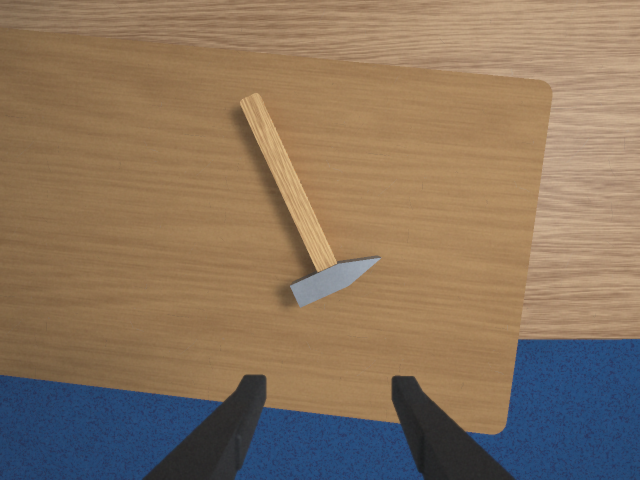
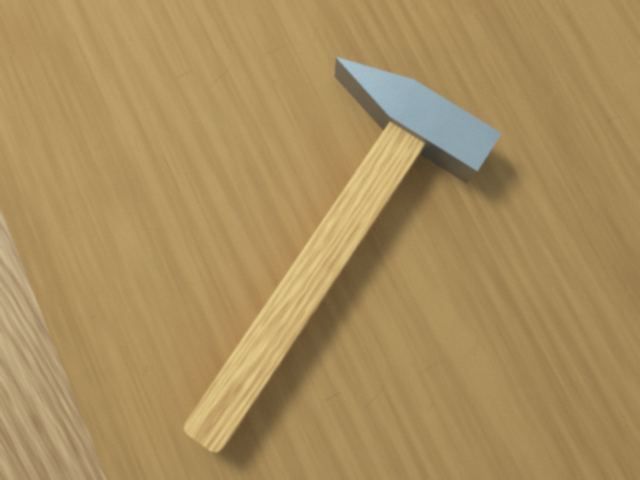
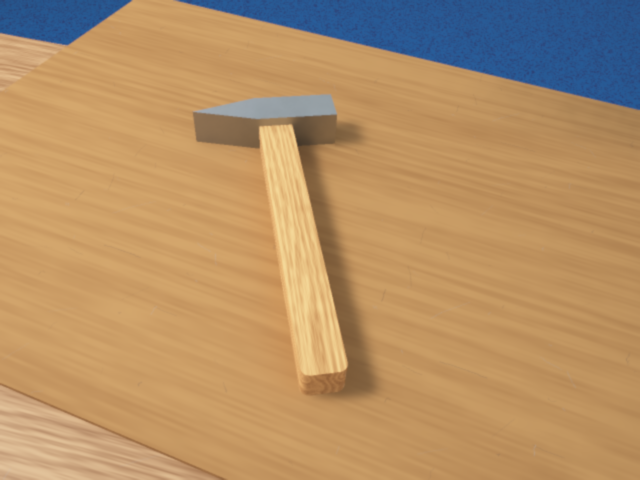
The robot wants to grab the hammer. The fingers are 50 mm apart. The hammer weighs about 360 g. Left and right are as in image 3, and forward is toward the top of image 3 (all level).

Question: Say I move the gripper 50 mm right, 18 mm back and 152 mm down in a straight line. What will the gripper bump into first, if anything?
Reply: Nothing
